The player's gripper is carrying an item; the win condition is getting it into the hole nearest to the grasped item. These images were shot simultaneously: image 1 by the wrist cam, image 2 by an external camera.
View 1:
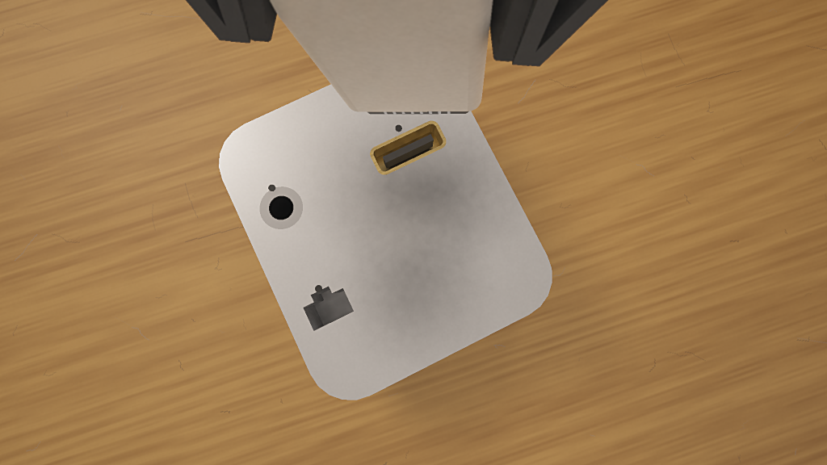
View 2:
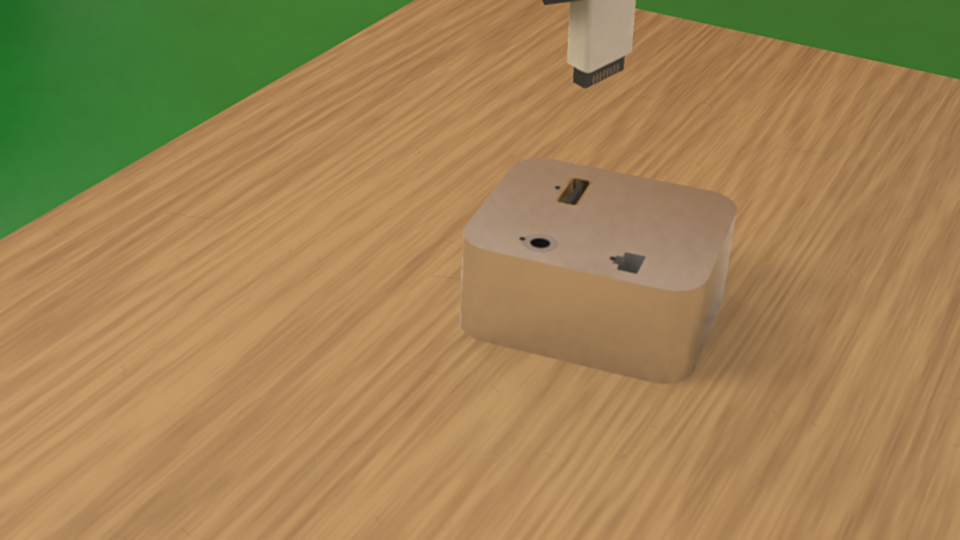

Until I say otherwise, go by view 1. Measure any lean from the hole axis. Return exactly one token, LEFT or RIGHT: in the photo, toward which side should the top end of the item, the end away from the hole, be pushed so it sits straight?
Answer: RIGHT
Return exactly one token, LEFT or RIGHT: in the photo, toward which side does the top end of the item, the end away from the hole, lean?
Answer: LEFT
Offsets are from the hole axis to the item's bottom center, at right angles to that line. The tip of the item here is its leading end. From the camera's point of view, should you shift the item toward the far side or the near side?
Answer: The far side
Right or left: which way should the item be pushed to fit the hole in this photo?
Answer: It should be pushed to the left.
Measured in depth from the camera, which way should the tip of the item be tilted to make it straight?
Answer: Toward the camera
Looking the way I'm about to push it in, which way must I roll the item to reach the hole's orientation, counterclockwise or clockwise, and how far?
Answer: Counterclockwise, 28°.
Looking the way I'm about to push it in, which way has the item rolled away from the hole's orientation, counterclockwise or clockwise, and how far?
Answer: Clockwise, 28°.
